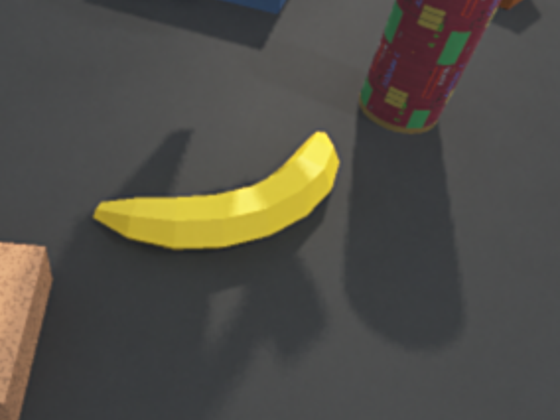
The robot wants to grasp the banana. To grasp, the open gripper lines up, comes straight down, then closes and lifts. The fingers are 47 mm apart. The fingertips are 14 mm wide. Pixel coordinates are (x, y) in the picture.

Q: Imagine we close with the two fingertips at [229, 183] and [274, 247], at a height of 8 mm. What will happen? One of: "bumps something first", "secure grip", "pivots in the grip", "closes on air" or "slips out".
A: secure grip
